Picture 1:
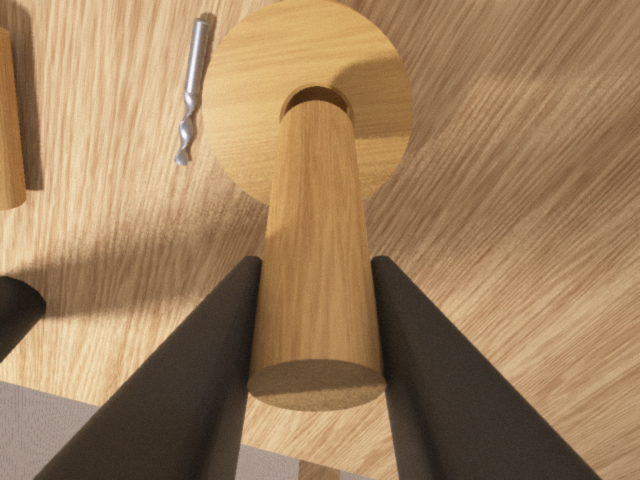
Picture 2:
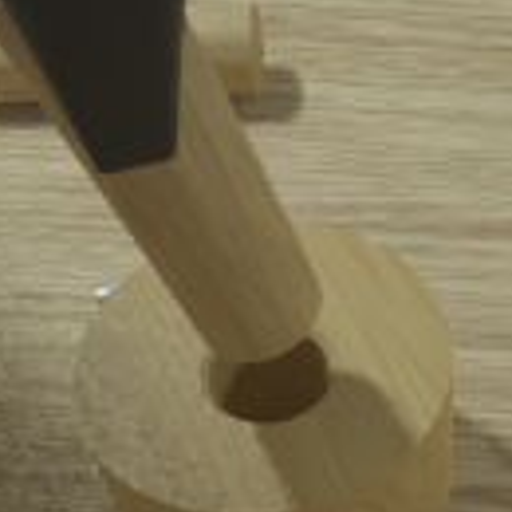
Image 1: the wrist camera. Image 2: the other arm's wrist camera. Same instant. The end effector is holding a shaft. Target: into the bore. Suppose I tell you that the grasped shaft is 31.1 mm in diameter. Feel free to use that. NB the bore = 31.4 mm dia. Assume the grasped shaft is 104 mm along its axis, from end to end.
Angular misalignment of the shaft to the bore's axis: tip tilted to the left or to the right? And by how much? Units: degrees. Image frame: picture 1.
left, 4 degrees
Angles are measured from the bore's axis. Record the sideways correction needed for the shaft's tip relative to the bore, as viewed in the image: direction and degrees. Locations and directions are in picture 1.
Right, 4°
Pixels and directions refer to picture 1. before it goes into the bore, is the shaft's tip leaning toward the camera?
yes
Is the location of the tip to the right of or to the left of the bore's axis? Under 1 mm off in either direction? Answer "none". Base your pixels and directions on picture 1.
none
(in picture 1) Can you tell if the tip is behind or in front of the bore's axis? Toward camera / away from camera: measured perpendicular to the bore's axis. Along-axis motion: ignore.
in front
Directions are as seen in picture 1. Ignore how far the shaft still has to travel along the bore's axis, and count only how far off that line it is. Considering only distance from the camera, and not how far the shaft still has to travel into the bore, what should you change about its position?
Move it farther from the camera
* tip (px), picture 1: (316, 136)
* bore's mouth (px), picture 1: (317, 122)
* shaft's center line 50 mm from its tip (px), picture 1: (316, 221)
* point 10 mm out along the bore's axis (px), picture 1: (316, 129)
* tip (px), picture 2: (260, 307)
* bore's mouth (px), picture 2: (267, 370)
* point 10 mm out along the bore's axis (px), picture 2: (262, 343)
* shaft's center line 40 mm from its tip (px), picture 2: (193, 194)
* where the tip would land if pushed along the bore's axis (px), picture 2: (272, 370)
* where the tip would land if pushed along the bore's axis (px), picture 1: (318, 120)
